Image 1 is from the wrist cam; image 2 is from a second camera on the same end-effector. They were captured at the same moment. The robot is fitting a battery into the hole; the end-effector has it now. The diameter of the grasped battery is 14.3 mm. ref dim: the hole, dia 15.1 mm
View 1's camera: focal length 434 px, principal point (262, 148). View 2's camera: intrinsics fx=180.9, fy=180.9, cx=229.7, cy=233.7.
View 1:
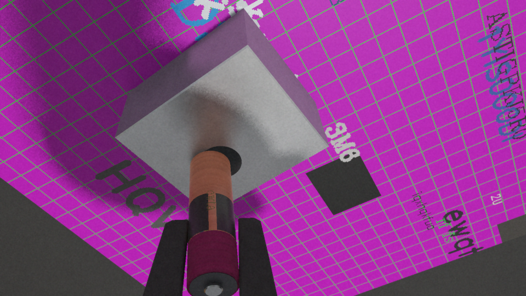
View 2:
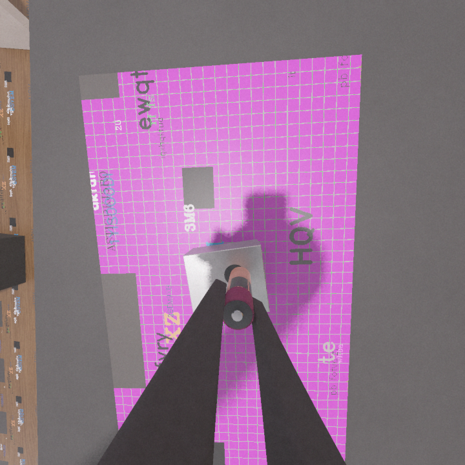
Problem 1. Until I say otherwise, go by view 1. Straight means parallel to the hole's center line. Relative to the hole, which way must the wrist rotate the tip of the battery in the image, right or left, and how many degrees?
Right, 2 degrees

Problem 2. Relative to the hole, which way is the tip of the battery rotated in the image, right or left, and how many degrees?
Left, 2 degrees

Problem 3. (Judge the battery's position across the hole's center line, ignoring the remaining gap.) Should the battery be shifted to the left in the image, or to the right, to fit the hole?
It should be shifted to the right.

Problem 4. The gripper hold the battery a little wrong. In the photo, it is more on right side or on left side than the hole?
Left side

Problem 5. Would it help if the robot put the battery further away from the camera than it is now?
No

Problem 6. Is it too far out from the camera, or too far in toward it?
Too far out from the camera, 1.1 mm.

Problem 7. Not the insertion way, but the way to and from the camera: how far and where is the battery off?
1.1 mm too far from the camera
